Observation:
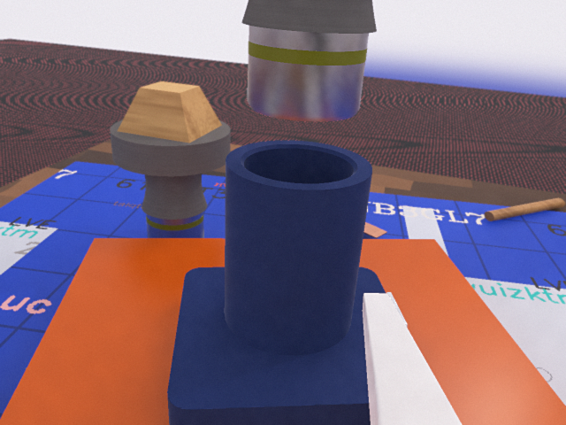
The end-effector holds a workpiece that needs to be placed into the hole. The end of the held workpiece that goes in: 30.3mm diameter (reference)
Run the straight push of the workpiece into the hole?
Yes. It's lined up and straight, so push it straight in.
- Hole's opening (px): [299, 161]
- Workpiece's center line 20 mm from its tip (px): [308, 29]
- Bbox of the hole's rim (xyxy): [244, 145, 353, 182]
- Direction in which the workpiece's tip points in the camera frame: [-0.06, 0.90, 0.42]
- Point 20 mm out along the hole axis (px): [304, 90]
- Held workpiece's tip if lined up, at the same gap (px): [303, 107]
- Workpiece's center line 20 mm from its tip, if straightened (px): [308, 29]
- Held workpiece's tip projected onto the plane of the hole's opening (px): [299, 161]
